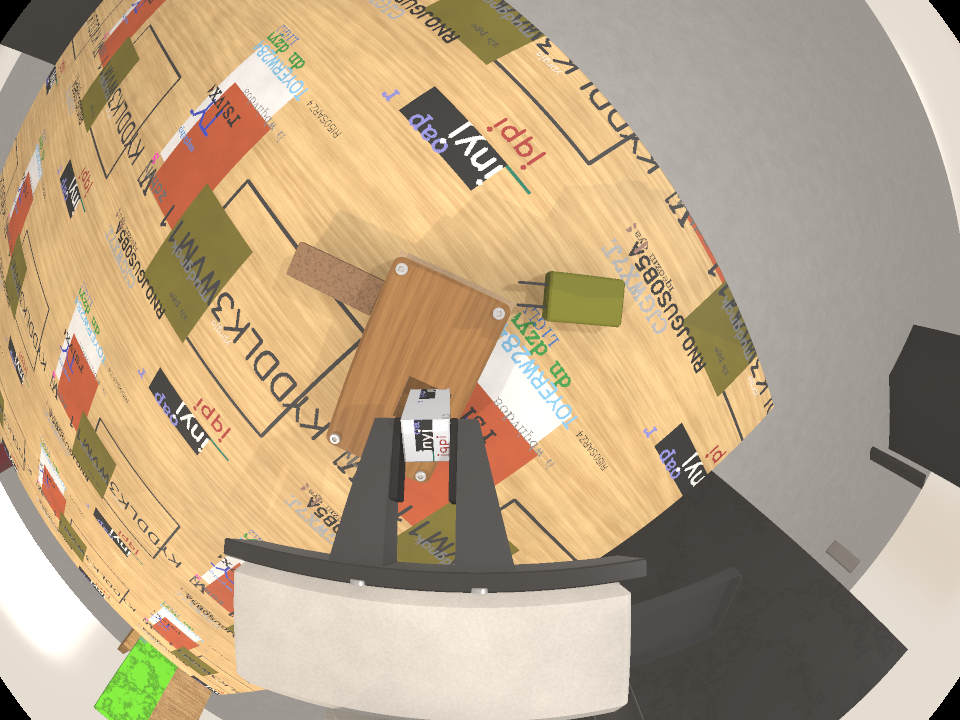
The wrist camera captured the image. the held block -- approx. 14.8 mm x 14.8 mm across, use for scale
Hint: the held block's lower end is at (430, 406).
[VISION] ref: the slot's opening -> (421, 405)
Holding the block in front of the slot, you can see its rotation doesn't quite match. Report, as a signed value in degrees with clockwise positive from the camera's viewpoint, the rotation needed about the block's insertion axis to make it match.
+26 degrees
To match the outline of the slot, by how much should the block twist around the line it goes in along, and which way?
Clockwise, 26°.
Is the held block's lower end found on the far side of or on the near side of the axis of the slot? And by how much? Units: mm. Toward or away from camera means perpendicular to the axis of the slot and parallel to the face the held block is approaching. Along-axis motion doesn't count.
near side, 12.9 mm
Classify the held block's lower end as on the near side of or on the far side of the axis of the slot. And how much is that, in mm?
near side, 12.9 mm
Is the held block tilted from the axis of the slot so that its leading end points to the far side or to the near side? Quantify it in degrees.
near side, 2°
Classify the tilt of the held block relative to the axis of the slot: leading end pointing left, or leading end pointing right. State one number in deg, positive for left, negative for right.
2
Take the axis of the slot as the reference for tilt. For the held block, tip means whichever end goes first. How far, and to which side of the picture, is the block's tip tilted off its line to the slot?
2° to the left
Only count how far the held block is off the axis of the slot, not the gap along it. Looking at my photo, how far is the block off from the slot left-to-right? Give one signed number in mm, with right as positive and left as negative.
+3.9 mm
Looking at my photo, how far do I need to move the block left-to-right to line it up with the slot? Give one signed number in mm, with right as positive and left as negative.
-3.9 mm
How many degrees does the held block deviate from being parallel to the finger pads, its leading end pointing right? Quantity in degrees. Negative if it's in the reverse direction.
-4
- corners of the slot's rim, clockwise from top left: (409, 375), (452, 394), (433, 433), (392, 415)
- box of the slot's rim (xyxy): [392, 375, 452, 433]
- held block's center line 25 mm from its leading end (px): (426, 435)
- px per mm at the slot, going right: 2.1
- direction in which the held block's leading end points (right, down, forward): [-0.08, -0.25, 0.97]
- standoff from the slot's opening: 33.5 mm
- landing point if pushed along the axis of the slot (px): (436, 382)
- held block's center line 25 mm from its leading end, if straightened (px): (425, 433)
